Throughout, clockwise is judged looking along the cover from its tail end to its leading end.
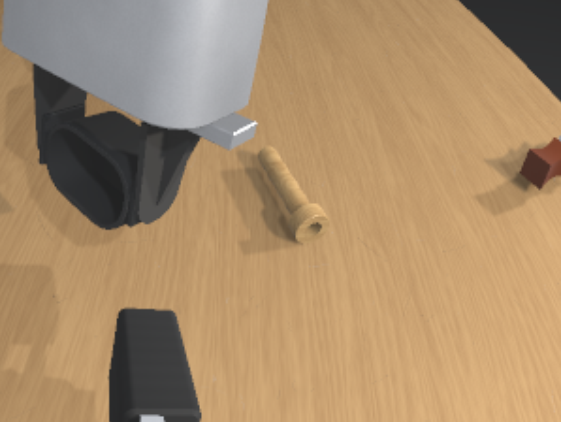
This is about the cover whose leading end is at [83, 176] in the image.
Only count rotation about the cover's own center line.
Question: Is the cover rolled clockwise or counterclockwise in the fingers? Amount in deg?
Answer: 5.0 degrees counterclockwise
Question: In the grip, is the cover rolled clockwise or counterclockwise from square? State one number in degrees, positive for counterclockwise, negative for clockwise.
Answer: 5.0
